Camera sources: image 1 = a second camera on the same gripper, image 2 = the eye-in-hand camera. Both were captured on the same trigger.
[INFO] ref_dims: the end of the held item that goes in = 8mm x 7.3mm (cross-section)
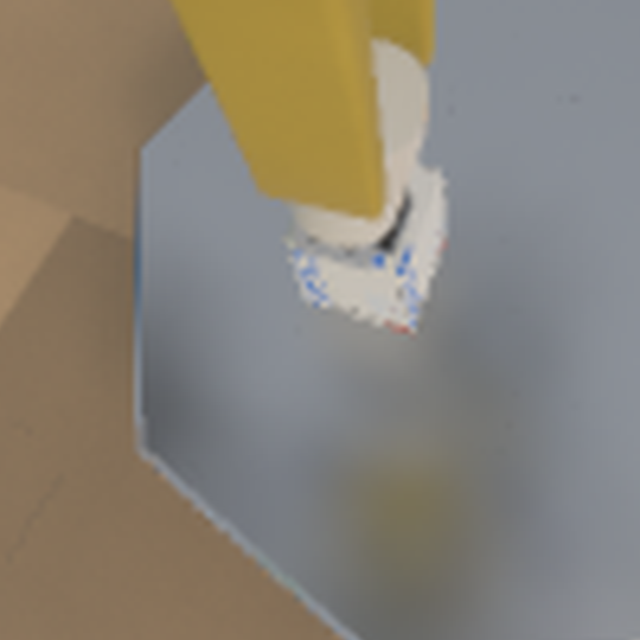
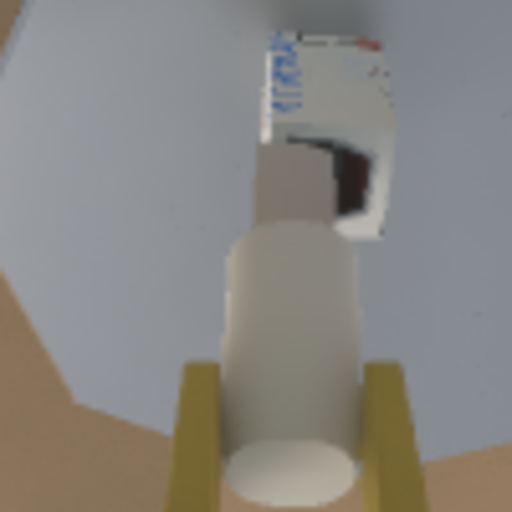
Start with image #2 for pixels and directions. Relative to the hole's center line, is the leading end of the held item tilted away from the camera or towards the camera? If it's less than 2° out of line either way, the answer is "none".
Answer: Towards
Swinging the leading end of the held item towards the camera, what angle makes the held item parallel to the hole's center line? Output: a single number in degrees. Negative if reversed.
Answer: -9
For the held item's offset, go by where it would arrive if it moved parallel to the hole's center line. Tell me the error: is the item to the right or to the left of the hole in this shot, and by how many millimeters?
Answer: To the left, 3.2 millimeters
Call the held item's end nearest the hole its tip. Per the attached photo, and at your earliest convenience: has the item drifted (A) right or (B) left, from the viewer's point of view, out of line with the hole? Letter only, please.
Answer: B
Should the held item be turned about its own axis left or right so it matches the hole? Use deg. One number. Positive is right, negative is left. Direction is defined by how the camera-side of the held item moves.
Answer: 4
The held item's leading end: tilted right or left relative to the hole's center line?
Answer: Right
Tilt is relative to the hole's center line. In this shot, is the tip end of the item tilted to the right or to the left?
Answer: It's tilted to the right.
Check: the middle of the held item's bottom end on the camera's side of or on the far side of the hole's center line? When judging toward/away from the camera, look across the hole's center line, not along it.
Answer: Camera's side
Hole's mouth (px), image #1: [364, 204]
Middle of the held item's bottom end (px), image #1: [339, 227]
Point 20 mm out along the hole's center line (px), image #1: [348, 122]
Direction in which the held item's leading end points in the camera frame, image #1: [-0.17, 0.10, 0.98]
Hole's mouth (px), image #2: [327, 181]
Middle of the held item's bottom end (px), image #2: [294, 172]
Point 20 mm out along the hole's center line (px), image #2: [338, 305]
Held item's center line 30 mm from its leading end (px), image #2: [291, 417]
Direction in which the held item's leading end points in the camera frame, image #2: [0.03, -0.82, 0.58]
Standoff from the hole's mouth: 0.9 mm
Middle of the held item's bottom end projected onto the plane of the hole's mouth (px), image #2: [294, 168]
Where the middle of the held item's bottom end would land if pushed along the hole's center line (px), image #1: [340, 230]
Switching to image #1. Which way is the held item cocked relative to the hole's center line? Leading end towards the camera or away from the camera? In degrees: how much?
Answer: Hard to tell from this view: somewhere between 11° towards and 17° away. A closer look or another angle would help.
